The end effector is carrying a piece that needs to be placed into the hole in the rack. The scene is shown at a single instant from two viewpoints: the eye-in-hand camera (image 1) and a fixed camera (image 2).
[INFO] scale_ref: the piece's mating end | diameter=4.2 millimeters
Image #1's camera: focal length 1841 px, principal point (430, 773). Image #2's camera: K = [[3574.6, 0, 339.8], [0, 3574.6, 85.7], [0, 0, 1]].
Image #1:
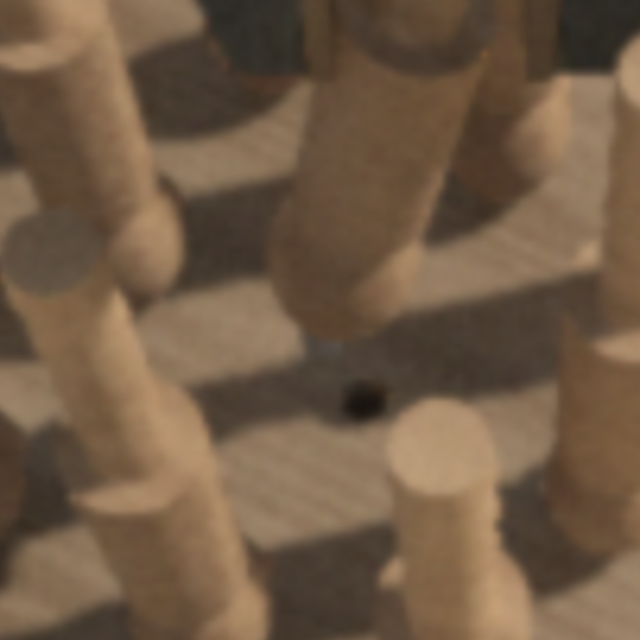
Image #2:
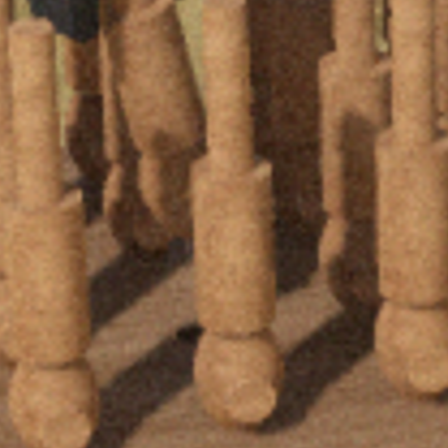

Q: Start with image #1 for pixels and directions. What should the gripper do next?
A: Swing the piece's upper end 13° to the left and 3° further from the camera, pivoting on its tip. Shift the piece 3.2 mm to the right and 0.5 mm nearer to the camera. Then push it straight in.
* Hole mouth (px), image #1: (364, 399)
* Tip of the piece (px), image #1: (319, 337)
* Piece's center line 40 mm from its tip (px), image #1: (399, 63)
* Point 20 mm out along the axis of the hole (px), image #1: (348, 291)
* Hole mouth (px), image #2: (191, 334)
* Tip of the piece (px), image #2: (204, 255)
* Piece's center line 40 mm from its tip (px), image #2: (144, 37)
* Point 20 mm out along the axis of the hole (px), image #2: (186, 215)
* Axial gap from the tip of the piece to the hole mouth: 12.1 mm
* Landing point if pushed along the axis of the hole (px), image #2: (207, 326)
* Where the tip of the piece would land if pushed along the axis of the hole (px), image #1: (331, 400)
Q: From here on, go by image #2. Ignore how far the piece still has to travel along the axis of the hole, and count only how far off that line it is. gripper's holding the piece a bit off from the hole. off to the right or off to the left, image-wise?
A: to the right
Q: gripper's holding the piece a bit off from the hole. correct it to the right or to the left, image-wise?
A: to the left
